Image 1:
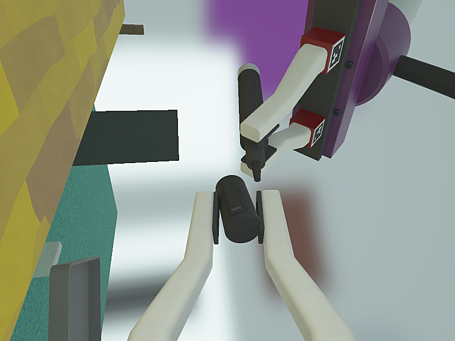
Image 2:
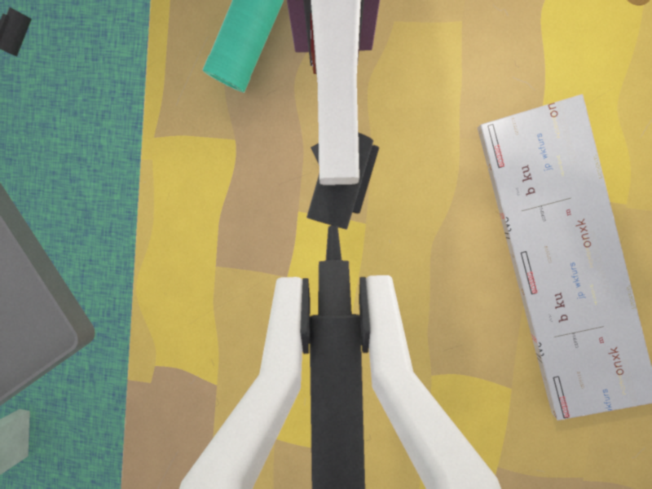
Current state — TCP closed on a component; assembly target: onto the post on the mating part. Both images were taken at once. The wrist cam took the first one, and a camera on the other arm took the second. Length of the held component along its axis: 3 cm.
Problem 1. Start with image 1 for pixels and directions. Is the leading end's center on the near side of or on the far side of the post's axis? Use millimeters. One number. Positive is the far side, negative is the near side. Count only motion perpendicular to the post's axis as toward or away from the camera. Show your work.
Image 1: leading end at (230, 187), post at (257, 179)
Image 2: leading end at (326, 223), post at (333, 226)
Let g be the gap along the axis, d the offset away from image 1's camera, and s the offset to the right in image 1
s ≈ -12.8 mm
In image 1 it looks 2.8 mm out along the axis: 0.74 g + 0.67 d + 0.04 s = 2.8
In image 2 it looks -2.1 mm across the axis (right is positive): -1.0 d + 0.03 s = -2.1
Solving: g = 2.9 mm, d = 1.7 mm
Final answer: 1.7
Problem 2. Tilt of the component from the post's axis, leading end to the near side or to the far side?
Far side
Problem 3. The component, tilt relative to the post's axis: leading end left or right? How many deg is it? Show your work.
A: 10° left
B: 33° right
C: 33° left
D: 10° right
Leading end at (230, 187)
30 mm back along its center line: (242, 228)
If it were straight, that would be at (230, 245)
The difference has a component of 13.5 px right
At about 2.56 px/mm, that's 13.5 / 2.56 = 5.3 mm
Its rear end leans asin(5.3 / 30) = 10° that way, so its leading end points left
Final answer: A
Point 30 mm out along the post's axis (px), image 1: (262, 235)
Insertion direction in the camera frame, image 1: [0.01, -0.72, 0.69]
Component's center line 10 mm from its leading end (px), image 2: (335, 194)
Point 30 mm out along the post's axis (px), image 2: (330, 130)
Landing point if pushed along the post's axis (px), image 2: (326, 232)
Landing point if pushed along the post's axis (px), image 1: (230, 183)
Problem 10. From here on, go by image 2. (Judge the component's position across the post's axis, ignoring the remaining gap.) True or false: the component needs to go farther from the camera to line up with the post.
False
